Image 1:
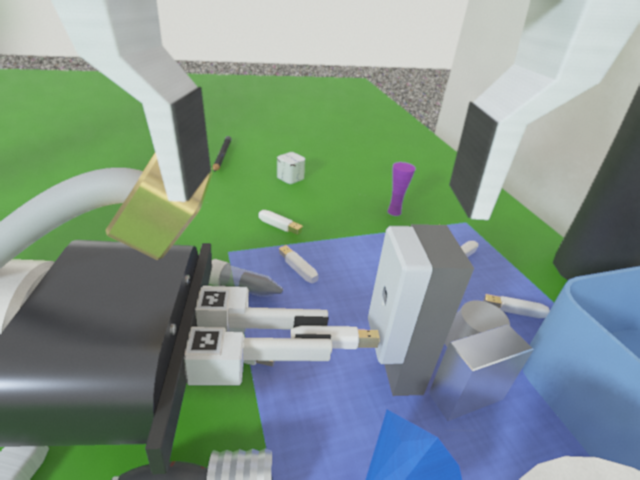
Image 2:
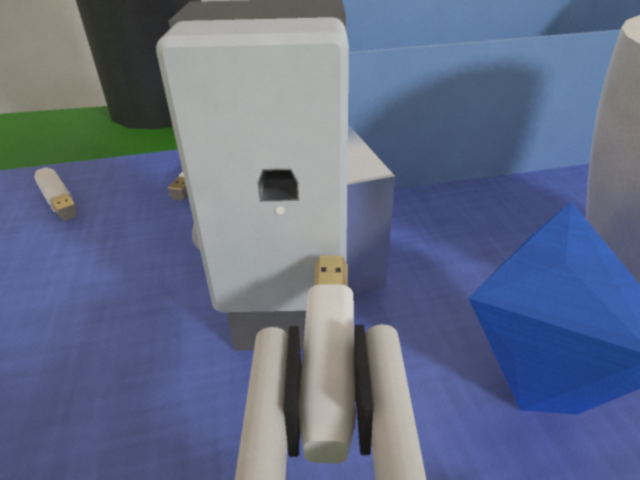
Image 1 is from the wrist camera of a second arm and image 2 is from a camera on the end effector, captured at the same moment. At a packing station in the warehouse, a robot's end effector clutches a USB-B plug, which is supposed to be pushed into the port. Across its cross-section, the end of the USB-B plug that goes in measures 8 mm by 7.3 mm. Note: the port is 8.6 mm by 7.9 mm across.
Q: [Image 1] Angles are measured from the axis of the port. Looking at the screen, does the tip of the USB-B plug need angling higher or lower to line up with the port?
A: Higher
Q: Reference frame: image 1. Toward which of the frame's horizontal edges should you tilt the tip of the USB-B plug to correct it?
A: Toward the top edge
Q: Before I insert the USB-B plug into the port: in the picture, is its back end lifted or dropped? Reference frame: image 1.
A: Lifted
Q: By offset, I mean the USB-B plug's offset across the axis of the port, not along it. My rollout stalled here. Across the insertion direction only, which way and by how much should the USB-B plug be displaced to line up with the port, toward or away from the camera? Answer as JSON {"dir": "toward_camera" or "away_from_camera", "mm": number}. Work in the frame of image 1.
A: {"dir": "toward_camera", "mm": 8.0}
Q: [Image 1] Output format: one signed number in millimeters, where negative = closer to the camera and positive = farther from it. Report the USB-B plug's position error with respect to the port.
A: 8.0
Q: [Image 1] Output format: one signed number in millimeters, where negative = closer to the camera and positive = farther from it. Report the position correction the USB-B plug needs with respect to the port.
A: -8.0
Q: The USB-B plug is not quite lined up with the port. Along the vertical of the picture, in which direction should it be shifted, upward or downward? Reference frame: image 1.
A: Upward
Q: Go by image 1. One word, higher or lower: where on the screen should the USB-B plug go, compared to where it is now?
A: higher
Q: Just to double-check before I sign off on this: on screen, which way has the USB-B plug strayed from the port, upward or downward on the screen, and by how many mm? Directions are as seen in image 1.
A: Downward, 23.9 mm
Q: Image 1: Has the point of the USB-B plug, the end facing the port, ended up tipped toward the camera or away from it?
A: Toward the camera
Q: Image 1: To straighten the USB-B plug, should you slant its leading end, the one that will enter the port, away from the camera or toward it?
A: away
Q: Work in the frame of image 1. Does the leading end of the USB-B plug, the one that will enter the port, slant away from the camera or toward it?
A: toward
